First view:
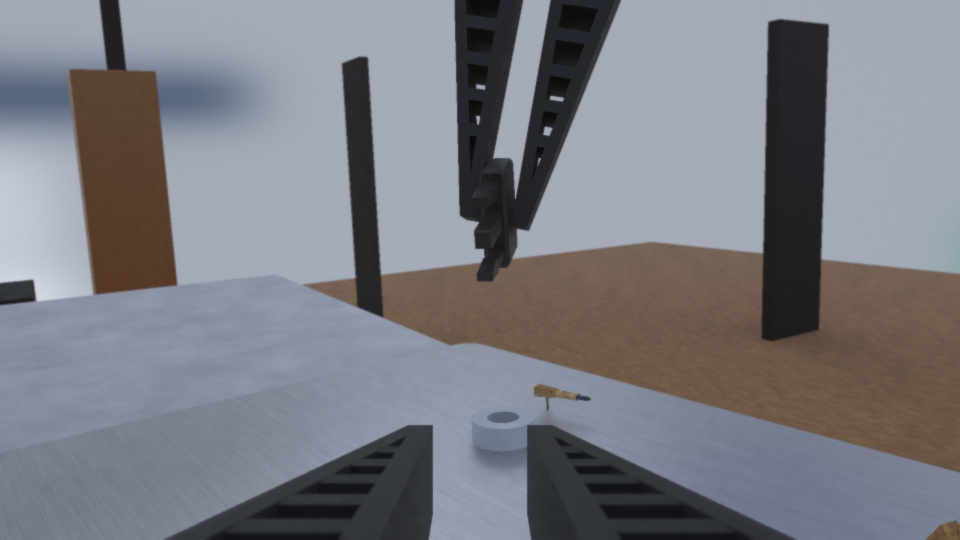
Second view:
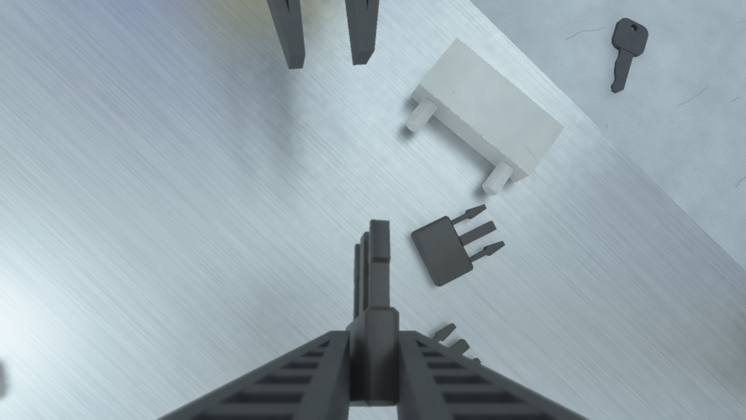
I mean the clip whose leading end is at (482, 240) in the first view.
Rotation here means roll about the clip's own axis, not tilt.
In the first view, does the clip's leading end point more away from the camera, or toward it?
toward

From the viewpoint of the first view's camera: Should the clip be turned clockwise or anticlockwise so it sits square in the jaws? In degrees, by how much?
12 degrees clockwise
